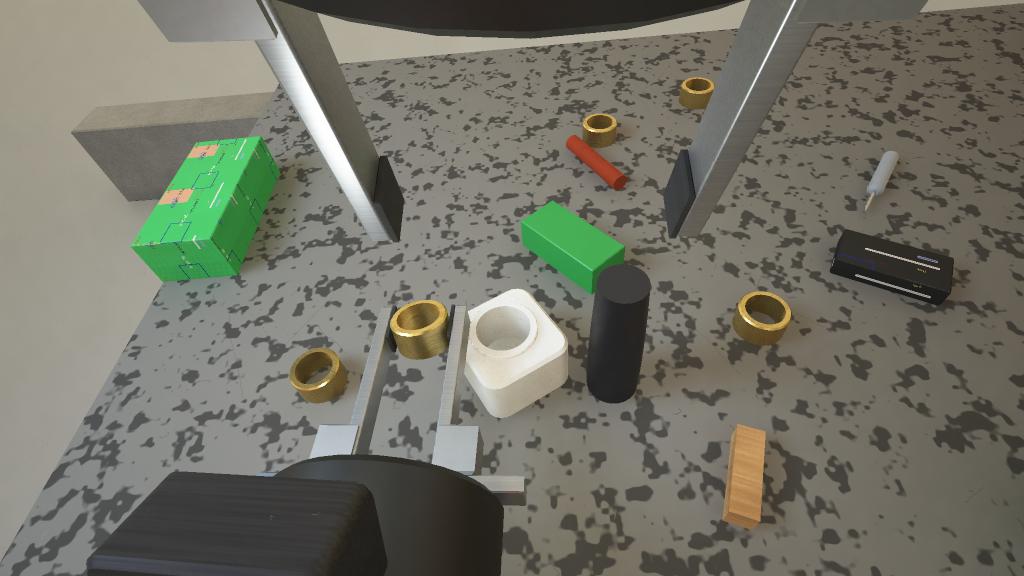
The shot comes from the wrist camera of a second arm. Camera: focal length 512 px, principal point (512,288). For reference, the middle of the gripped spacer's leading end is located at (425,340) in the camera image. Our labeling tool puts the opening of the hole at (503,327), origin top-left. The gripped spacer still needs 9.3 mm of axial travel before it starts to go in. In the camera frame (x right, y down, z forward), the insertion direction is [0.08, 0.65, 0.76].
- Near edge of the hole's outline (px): (510,349)
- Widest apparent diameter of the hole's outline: 55 px
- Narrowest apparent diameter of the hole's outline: 44 px
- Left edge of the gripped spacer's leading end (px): (398,347)
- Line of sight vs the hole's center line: 37 degrees
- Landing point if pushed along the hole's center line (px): (429,351)
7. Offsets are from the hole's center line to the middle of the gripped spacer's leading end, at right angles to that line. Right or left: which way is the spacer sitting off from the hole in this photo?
left
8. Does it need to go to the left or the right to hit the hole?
right
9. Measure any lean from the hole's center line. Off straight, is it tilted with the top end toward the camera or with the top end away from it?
Top away
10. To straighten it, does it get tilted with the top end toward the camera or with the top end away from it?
Top toward
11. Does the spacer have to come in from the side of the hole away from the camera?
No
